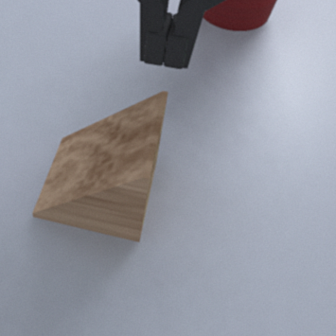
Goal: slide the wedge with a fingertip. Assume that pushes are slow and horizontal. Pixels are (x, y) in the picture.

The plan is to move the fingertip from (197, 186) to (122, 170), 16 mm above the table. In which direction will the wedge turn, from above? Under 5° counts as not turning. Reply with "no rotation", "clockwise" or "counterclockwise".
no rotation
